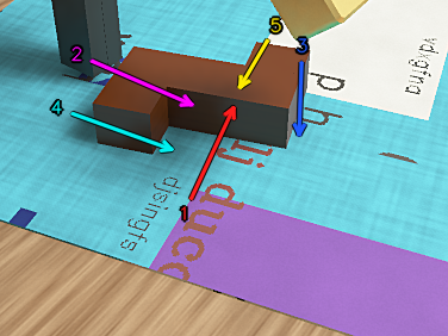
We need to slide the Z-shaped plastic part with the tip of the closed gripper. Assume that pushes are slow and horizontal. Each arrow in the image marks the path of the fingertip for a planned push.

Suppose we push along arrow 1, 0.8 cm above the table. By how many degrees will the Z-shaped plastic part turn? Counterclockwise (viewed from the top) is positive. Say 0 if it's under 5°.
24
